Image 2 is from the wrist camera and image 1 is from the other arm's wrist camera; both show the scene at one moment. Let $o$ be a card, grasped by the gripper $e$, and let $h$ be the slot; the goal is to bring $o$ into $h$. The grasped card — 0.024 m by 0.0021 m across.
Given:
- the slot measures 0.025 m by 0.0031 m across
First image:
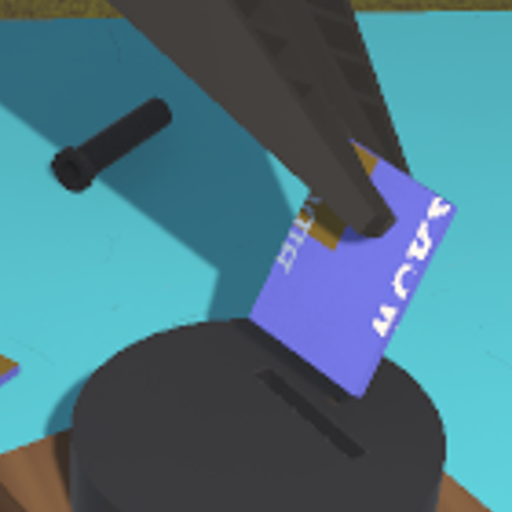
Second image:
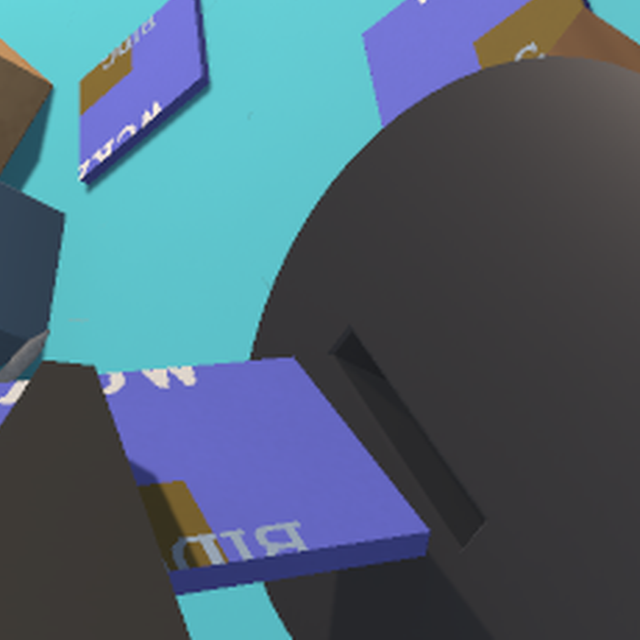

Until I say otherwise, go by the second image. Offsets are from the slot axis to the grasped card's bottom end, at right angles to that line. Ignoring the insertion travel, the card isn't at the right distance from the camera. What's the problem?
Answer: It's too close to the camera.
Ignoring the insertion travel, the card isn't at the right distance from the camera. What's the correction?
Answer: Move it farther from the camera.
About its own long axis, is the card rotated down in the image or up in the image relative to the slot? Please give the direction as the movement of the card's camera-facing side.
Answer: up
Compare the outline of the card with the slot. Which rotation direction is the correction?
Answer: Clockwise
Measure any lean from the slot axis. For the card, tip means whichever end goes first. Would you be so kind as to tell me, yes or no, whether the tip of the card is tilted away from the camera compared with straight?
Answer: No
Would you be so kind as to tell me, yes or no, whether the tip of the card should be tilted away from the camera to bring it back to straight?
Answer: Yes
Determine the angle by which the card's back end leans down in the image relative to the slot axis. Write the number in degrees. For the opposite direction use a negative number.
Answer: +26
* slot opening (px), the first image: (309, 410)
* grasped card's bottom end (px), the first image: (303, 357)
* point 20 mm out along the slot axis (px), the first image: (320, 303)
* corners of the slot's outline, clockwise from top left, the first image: (254, 372), (269, 366), (367, 451), (351, 457)
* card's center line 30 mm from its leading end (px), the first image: (390, 181)
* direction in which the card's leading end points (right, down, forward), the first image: [-0.43, 0.84, 0.33]
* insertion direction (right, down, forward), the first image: [-0.09, 0.75, 0.66]
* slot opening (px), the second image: (399, 428)
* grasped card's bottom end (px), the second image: (354, 446)
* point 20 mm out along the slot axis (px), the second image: (234, 351)
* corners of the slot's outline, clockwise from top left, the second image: (349, 329), (483, 519), (459, 548), (330, 353)
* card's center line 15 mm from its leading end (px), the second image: (187, 466)
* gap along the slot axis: 7.2 mm
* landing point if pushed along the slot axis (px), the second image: (412, 471)
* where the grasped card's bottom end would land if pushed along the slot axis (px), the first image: (300, 394)
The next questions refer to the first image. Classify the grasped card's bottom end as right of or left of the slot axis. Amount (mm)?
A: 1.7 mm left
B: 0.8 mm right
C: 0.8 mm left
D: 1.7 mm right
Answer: A
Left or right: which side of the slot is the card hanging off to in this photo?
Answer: left
